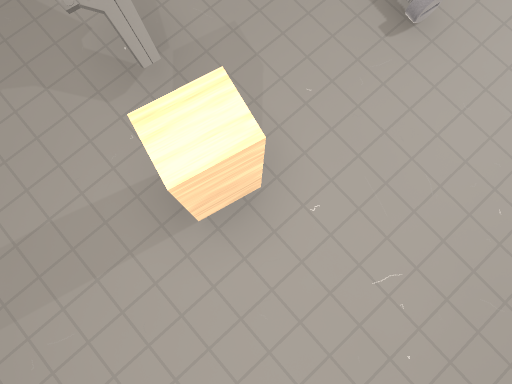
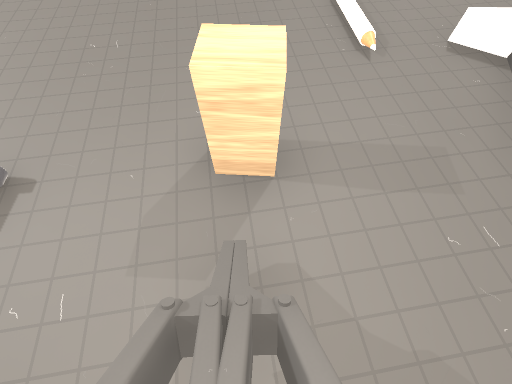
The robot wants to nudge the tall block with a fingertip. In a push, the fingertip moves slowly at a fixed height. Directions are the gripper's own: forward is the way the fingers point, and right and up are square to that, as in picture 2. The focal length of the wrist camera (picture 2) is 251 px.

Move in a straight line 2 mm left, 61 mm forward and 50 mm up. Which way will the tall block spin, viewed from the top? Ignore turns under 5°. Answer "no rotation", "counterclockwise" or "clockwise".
clockwise

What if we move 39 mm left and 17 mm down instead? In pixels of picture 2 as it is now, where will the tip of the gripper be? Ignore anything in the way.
(166, 284)
